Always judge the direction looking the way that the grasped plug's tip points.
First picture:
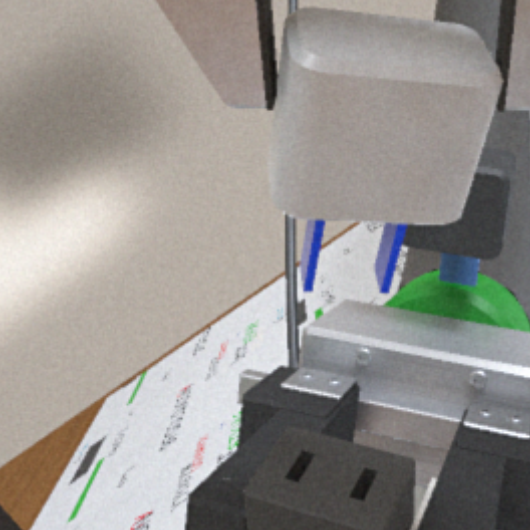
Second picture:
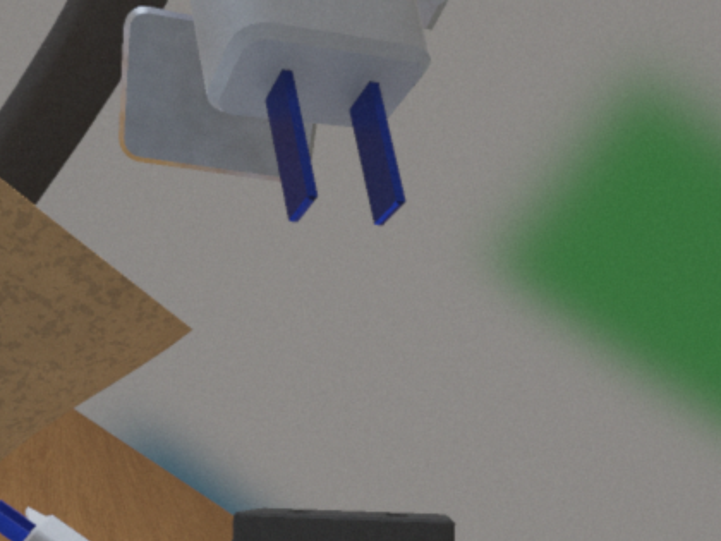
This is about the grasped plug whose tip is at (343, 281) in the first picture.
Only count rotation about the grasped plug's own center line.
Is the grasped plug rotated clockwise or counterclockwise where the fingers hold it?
Counterclockwise
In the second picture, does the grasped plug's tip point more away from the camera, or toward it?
Toward
